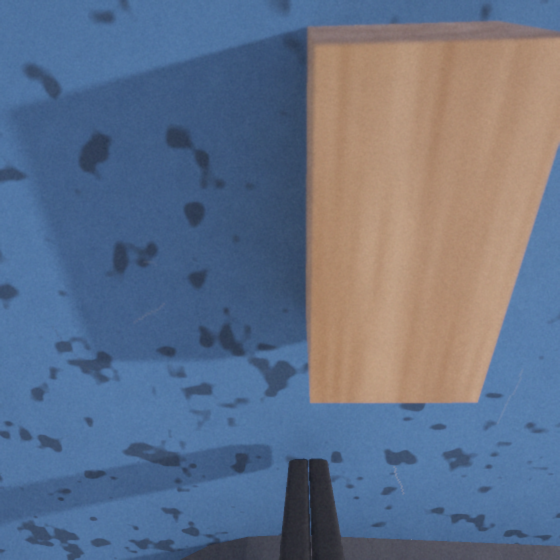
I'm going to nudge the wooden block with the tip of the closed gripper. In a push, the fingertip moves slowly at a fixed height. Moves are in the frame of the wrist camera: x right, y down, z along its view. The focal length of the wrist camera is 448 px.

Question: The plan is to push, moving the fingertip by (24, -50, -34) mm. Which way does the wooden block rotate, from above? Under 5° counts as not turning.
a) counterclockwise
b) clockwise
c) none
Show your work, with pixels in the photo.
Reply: The push goes from (308, 469) to (429, 302).
In the photo, it goes mostly up.
The center of mass is at (397, 225). Projected to the push's height, it's at (391, 211).
The push's line passes right of the center of mass.
Pushing up, right of the center of mass, turns it counterclockwise.
Answer: a
